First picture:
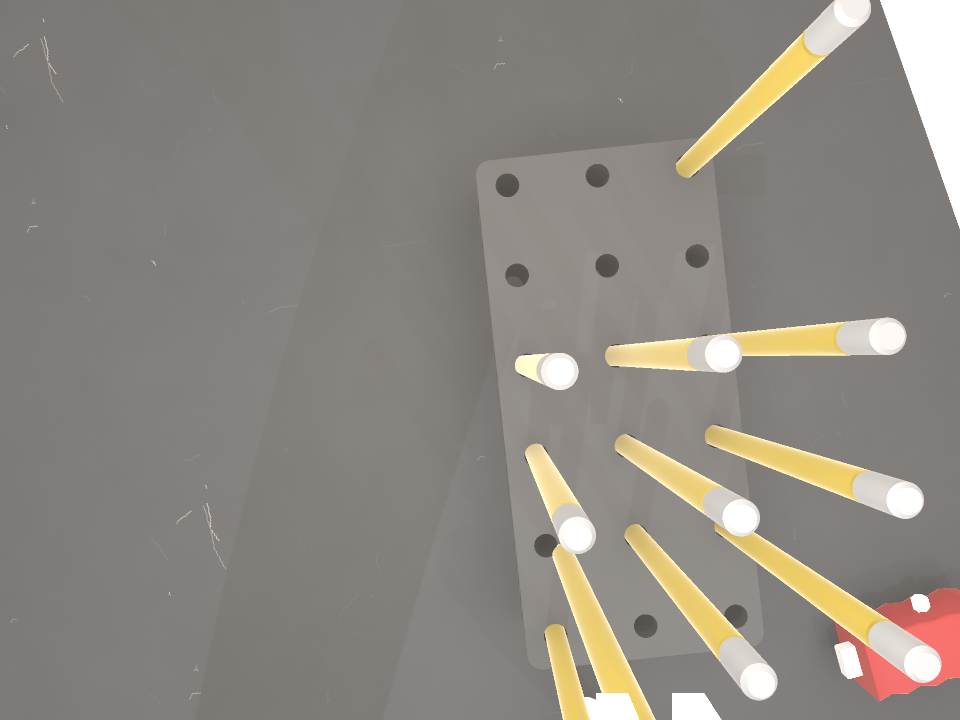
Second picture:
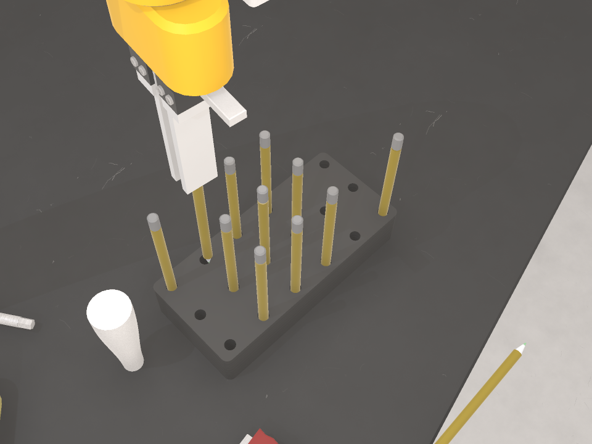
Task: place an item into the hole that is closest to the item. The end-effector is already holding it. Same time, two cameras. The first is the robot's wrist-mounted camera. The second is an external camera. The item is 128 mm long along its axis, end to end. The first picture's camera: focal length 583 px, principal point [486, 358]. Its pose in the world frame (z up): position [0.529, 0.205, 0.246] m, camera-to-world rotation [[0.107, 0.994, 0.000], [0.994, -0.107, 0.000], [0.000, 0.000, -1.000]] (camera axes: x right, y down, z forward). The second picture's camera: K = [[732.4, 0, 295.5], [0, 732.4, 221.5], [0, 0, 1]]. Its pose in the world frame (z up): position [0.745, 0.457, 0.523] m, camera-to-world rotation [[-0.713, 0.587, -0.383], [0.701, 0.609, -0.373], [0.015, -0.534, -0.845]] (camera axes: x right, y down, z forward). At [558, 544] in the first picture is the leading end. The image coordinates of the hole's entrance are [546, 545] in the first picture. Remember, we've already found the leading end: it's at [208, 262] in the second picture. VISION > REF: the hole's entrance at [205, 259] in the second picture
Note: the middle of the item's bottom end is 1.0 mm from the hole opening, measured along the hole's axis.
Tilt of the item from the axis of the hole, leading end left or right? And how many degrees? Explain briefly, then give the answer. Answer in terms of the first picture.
Leading end at [558, 544]
50 mm back along its center line: [583, 602]
If it were straight, that would be at [581, 603]
The difference has a component of 1.9 px right
At about 3.69 px/mm, that's 1.9 / 3.69 = 0.5 mm
Its rear end leans asin(0.5 / 50) = 1° that way, so its leading end points left
So: 1° left
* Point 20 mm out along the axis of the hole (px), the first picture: [552, 565]
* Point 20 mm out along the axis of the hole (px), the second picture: [202, 246]
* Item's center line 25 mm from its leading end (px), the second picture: [206, 245]
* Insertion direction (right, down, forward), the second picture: [-0.01, 0.53, 0.85]
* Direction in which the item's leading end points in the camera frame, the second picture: [-0.03, 0.53, 0.85]
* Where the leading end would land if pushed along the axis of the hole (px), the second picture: [209, 263]
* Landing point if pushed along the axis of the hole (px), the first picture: [558, 543]
